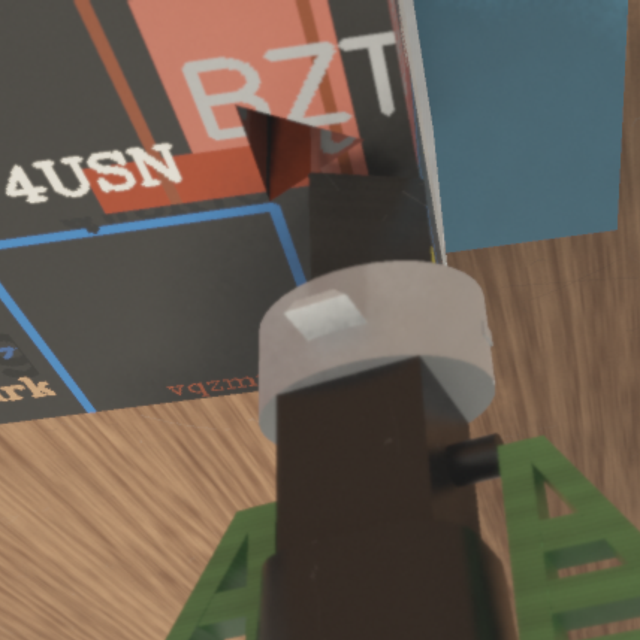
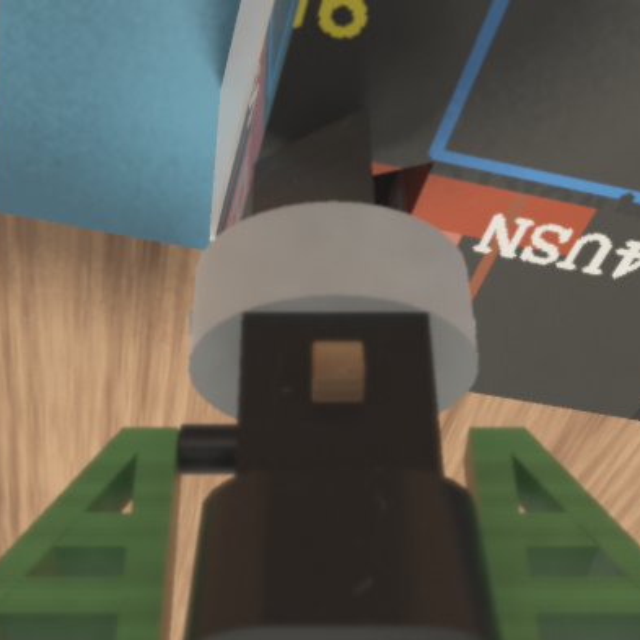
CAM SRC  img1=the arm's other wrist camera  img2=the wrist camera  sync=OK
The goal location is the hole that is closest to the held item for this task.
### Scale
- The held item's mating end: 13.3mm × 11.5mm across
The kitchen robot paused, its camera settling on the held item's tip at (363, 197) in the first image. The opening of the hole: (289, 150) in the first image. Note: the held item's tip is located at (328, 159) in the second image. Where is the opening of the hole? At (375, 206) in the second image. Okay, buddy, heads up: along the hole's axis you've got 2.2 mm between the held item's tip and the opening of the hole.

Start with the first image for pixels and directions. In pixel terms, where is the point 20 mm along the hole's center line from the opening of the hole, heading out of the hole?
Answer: (289, 286)
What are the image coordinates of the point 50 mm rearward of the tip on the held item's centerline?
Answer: (387, 596)
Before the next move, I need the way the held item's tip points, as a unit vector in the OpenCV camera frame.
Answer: [-0.08, -0.87, 0.48]
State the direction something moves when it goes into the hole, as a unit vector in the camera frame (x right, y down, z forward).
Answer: [-0.07, -0.86, 0.51]
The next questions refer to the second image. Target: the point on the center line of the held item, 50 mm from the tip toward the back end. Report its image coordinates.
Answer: (337, 571)
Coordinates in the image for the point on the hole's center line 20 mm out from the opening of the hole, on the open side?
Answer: (381, 342)
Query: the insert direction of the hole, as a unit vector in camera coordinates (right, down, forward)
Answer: [0.01, -0.83, 0.56]
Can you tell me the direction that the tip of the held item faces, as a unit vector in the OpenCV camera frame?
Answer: [0.00, -0.81, 0.59]
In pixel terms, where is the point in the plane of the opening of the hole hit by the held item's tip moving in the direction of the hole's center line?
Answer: (328, 145)
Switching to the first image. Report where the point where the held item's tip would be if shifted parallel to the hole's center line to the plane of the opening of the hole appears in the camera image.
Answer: (362, 183)
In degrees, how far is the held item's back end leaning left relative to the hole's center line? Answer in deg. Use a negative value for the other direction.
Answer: -1
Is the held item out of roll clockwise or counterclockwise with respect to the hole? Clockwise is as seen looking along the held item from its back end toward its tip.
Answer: Counterclockwise
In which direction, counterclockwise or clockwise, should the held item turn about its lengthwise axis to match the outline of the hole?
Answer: Clockwise
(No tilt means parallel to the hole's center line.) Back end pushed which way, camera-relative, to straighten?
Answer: Toward the camera.
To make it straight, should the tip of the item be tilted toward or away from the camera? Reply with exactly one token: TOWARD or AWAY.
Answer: AWAY
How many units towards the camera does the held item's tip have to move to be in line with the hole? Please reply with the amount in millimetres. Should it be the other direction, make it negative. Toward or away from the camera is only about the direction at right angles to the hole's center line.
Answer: 5.1
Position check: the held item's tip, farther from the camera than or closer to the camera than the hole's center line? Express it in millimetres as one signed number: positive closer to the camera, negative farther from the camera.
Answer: -5.1
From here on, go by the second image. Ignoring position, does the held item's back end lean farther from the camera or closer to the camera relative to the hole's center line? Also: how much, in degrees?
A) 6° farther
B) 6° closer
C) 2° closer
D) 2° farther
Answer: C
